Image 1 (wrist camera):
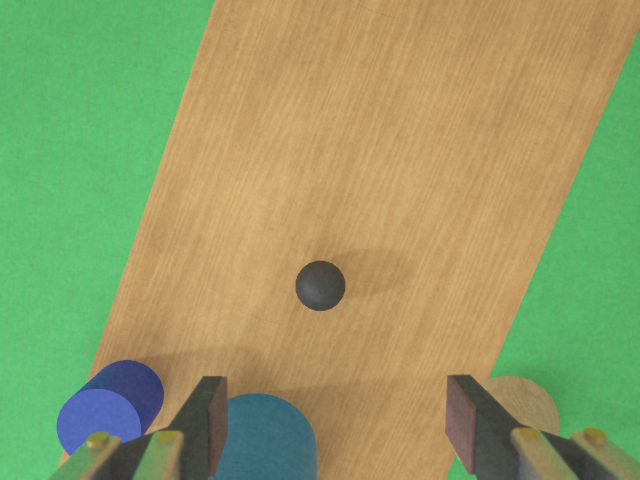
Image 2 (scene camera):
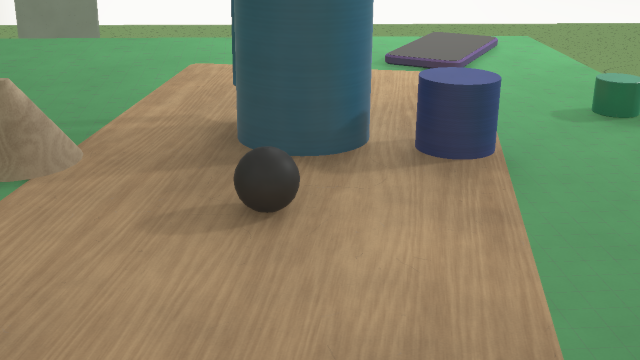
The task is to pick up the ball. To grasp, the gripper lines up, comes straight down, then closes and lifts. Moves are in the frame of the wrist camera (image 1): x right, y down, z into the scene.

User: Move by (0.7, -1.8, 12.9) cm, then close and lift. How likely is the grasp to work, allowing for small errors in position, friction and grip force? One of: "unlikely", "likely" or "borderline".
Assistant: borderline
